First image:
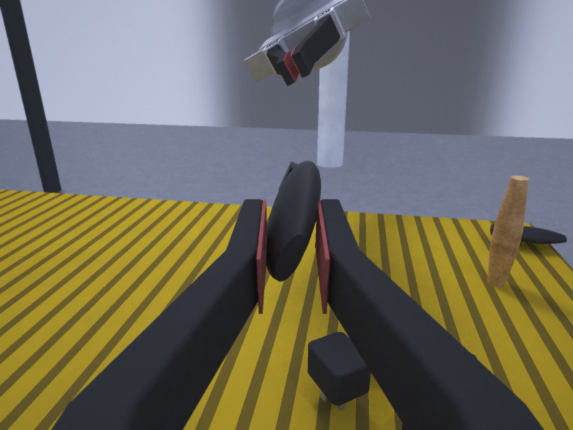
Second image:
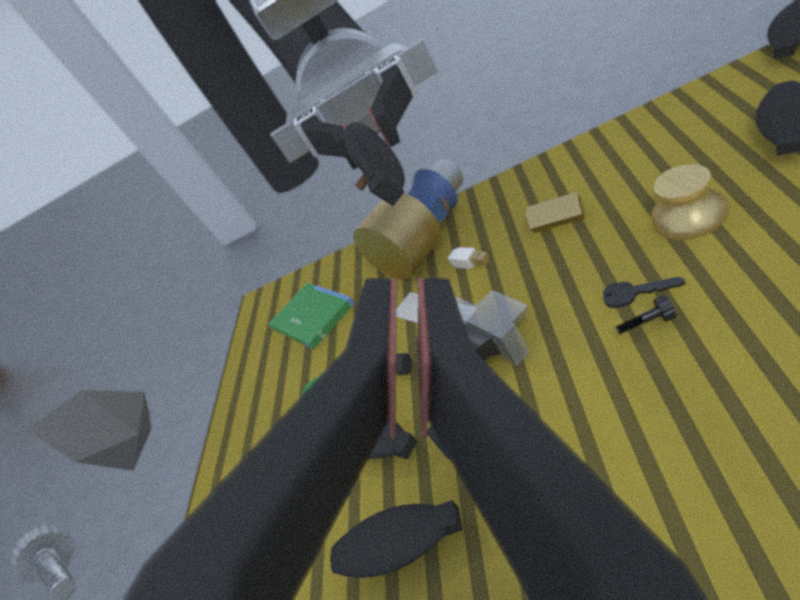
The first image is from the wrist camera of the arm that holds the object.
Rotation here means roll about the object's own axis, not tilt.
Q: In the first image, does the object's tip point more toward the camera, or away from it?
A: away

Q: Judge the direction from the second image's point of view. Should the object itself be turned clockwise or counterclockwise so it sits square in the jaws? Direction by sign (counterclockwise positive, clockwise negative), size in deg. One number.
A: -24.0

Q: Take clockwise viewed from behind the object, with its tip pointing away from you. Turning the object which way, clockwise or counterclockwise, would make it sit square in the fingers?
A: counterclockwise

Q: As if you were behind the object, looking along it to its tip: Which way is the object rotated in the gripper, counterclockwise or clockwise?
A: clockwise

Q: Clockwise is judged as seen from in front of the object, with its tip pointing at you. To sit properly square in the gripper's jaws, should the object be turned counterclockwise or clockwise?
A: clockwise
